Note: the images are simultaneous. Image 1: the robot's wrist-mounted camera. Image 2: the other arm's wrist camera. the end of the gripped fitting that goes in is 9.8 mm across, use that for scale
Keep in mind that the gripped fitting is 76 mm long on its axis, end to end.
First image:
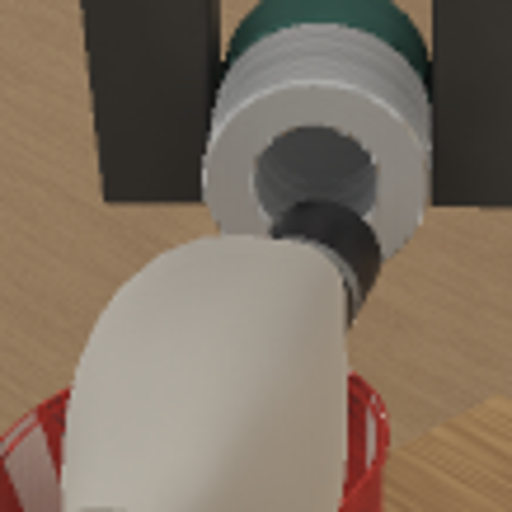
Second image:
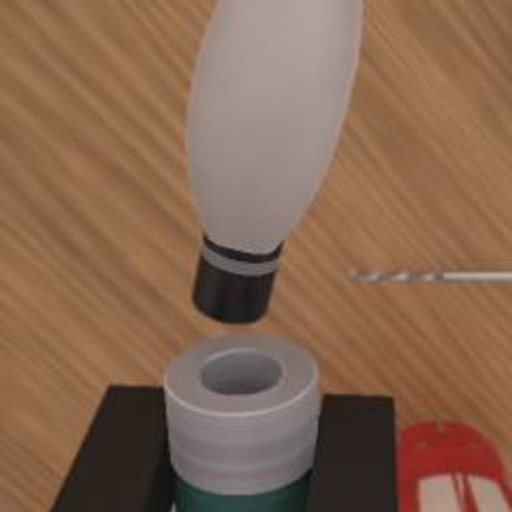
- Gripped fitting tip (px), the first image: [327, 248]
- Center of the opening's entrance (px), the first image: [315, 185]
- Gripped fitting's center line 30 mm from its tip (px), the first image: [213, 439]
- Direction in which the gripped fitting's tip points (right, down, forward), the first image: [0.27, -0.50, 0.83]
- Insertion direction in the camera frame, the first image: [0.03, -0.51, 0.86]
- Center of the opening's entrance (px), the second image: [241, 370]
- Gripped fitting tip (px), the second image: [229, 305]
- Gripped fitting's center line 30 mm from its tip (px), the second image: [276, 83]
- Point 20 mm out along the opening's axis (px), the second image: [233, 229]
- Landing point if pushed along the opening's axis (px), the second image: [232, 364]
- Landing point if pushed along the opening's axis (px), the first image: [332, 200]
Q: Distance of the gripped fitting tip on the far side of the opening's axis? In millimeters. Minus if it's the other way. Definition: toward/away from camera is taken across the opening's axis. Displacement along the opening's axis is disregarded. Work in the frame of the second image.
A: 1.7
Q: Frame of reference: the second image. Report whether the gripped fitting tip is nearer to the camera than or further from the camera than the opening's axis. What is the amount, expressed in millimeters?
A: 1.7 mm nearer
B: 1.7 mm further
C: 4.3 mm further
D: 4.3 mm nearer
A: B
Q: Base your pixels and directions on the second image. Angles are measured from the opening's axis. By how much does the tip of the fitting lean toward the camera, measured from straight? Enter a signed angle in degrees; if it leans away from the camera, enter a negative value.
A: -2°
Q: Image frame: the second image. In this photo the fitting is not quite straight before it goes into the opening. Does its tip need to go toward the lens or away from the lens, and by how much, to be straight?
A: Toward the lens, 2°
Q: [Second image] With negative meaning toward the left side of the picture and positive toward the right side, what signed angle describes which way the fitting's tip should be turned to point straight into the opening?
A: +13°
